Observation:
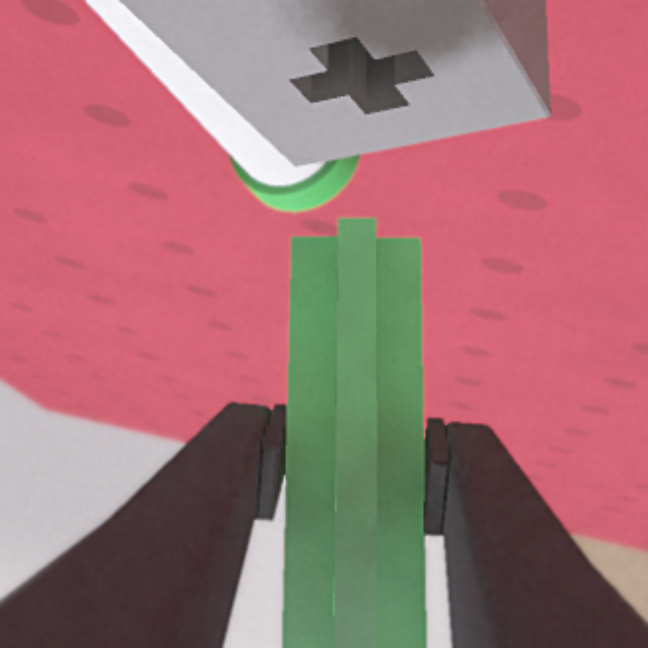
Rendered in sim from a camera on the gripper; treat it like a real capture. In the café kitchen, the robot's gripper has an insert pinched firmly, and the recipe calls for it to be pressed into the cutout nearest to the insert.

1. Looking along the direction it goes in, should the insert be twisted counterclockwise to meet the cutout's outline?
Yes.
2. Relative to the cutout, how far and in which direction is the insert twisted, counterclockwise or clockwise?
It's twisted 26° clockwise.
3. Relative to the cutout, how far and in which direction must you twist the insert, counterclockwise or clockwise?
Twist it 26° counterclockwise.
